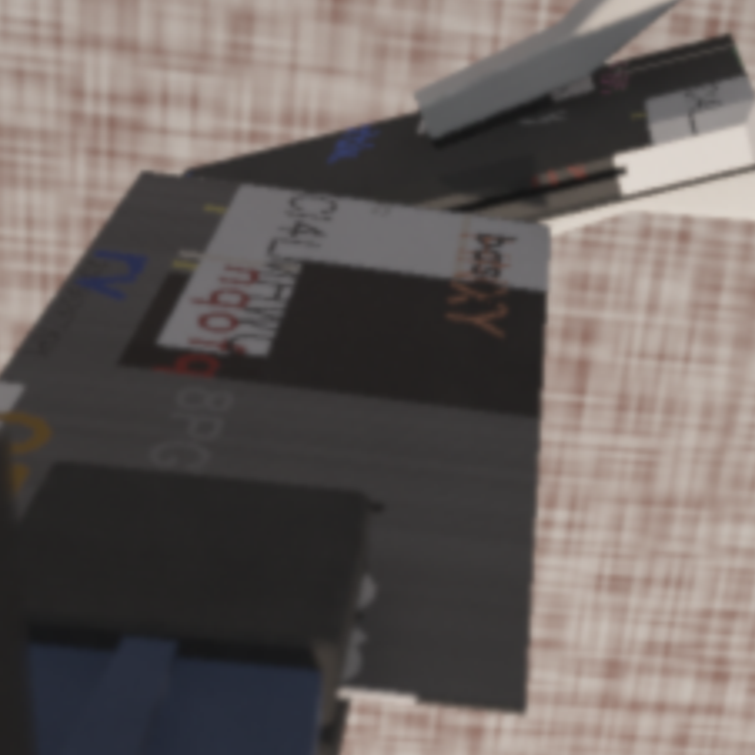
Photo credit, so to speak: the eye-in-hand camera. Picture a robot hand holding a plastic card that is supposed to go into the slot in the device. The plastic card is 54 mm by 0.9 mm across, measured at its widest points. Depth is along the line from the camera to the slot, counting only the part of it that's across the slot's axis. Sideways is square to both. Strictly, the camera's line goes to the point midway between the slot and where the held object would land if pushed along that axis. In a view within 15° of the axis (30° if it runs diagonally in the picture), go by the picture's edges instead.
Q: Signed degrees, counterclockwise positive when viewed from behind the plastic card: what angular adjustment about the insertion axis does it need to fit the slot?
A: +23
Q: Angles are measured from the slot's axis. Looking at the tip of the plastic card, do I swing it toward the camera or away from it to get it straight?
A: Away
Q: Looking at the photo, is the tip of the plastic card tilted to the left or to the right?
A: To the left.
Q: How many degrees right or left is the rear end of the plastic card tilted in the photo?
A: 2° right.
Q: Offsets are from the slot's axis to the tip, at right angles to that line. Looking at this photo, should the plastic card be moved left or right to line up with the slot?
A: It should be moved right.
